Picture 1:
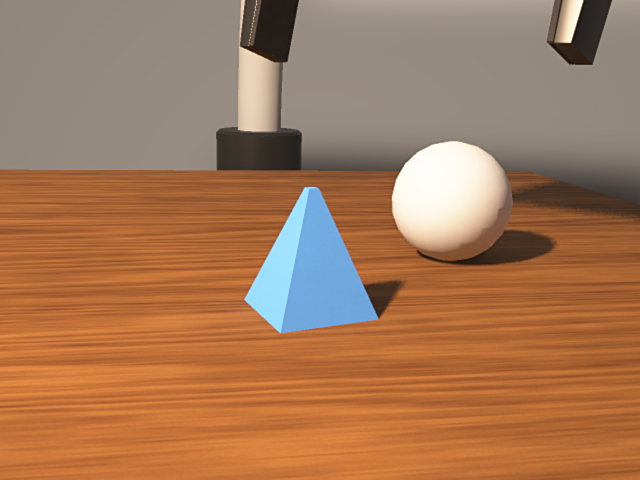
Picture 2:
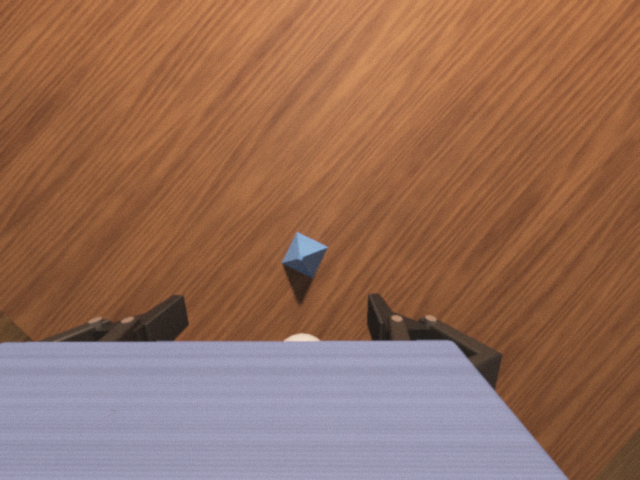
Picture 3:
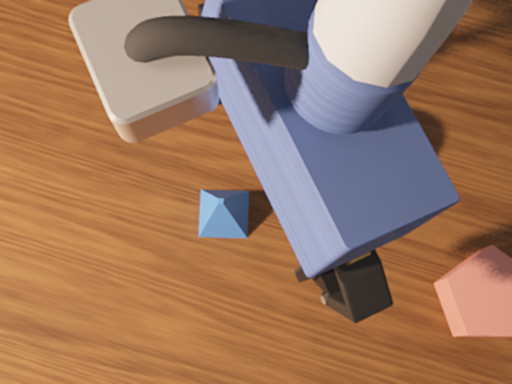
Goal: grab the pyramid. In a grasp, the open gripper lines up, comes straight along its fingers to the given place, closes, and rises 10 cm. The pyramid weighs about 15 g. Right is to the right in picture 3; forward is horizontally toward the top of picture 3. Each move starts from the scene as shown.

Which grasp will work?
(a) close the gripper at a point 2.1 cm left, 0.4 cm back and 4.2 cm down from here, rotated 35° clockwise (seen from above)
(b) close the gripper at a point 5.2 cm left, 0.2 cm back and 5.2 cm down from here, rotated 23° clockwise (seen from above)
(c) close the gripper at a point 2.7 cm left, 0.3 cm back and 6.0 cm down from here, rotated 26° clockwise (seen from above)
(c)

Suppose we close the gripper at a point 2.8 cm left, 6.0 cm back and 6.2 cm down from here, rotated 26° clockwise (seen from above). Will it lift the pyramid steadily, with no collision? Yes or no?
No

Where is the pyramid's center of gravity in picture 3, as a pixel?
(223, 210)

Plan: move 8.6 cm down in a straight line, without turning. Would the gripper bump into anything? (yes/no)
yes

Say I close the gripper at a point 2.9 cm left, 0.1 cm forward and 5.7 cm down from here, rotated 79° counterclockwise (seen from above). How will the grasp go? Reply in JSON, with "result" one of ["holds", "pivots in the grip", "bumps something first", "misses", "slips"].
{"result": "bumps something first"}

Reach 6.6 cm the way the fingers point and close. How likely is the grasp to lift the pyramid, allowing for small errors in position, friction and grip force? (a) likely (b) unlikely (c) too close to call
c
